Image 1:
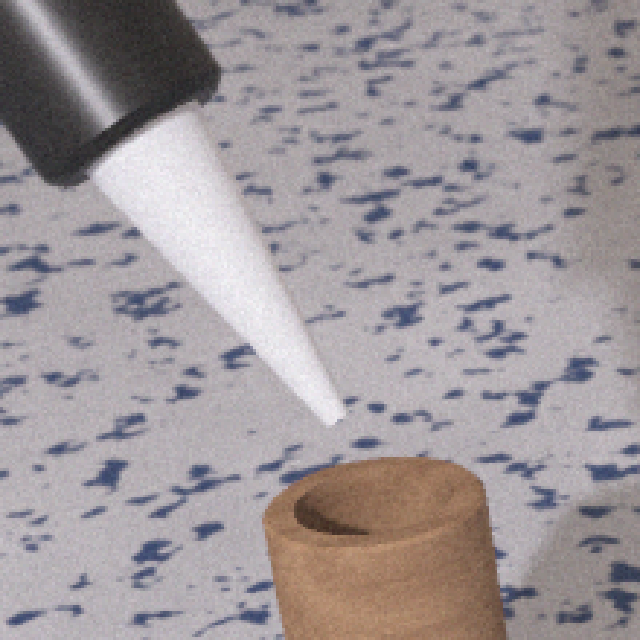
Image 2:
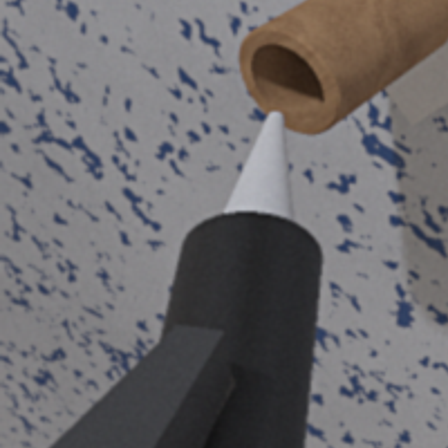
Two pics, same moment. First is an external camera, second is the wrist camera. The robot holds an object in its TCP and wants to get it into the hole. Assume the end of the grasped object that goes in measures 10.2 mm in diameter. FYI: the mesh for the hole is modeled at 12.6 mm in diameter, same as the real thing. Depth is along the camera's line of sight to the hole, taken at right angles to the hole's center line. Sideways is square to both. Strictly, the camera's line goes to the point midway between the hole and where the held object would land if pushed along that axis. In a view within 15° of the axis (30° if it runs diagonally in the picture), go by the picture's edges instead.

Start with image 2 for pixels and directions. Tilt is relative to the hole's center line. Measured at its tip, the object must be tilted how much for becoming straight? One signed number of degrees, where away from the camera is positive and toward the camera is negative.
-21°
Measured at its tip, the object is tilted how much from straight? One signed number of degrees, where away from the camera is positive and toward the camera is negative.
+21°
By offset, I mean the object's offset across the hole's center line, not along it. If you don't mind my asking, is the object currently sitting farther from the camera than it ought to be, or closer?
closer
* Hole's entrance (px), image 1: [373, 500]
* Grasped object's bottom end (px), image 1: [338, 420]
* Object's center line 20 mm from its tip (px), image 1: [187, 203]
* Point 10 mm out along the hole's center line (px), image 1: [352, 382]
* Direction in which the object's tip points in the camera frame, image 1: [0.55, 0.82, 0.18]
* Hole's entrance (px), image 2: [287, 83]
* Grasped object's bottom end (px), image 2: [276, 117]
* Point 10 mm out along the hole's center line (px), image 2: [238, 115]
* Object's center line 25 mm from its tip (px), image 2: [255, 245]
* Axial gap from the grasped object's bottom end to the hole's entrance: 0.60 cm
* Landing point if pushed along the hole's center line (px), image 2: [304, 98]
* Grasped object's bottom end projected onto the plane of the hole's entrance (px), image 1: [351, 489]
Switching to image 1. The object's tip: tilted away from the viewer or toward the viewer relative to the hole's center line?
Toward
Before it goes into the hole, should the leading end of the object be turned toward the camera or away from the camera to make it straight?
away
